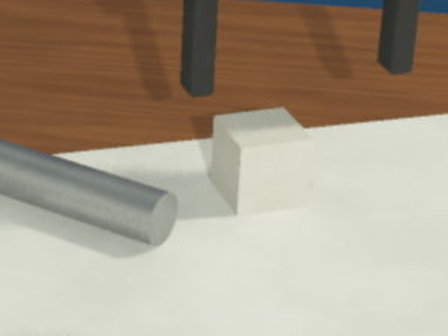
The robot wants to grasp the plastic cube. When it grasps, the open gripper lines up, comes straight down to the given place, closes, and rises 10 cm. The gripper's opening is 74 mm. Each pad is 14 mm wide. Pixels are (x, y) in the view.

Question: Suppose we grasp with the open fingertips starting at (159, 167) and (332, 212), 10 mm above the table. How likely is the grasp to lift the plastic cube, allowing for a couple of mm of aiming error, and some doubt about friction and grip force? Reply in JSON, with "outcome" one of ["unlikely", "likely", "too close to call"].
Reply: {"outcome": "unlikely"}
